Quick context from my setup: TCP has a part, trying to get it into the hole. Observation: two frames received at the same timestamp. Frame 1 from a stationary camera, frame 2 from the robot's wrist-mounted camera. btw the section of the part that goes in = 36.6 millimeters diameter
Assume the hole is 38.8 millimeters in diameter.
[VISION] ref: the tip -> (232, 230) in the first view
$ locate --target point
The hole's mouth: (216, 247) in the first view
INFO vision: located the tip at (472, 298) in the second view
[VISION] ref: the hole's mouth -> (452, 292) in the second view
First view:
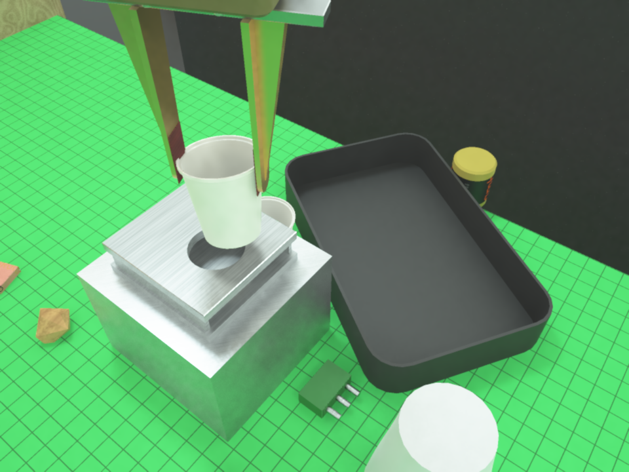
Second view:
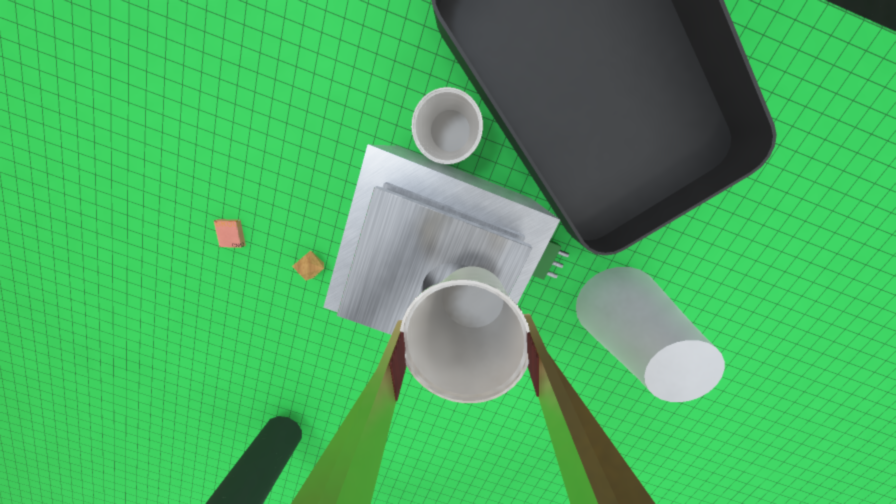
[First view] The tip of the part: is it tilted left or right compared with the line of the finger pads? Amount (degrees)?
right, 5°
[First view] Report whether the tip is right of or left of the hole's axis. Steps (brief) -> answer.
Tip at (232, 230), hole at (216, 247)
Gap along the axis ≈ 15.5 mm
Pushed straight in, it lands at (235, 246)
Its miss has a component of 18.9 px right
Scale that way ≈ 1.52 px/mm
Offset = 18.9 / 1.52 = 12.4 mm
Final answer: right
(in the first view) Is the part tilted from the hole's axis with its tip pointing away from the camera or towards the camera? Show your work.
Tip at (232, 230)
50 mm back along its center line: (221, 163)
If it were straight, that would be at (223, 171)
The difference has a component of 9.2 px away from the camera
At about 1.1 px/mm, that's 9.2 / 1.1 = 8.4 mm
Its back end leans asin(8.4 / 50) = 10° that way, so its tip points towards the camera
Final answer: towards
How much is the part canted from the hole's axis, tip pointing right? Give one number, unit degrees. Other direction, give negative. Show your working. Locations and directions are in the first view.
Tip at (232, 230)
50 mm back along its center line: (221, 163)
If it were straight, that would be at (223, 171)
The difference has a component of 0.6 px left
At about 1.72 px/mm, that's 0.6 / 1.72 = 0.3 mm
Its back end leans asin(0.3 / 50) = 0° that way
Final answer: 0
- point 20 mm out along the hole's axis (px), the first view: (212, 226)
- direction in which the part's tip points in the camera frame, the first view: [0.05, 0.79, 0.61]
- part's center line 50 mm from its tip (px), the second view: (464, 337)
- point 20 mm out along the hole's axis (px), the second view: (451, 308)
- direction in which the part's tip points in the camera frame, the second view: [0.14, -0.18, 0.97]
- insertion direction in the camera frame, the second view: [0.05, -0.32, 0.95]
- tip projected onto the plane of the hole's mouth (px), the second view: (471, 286)
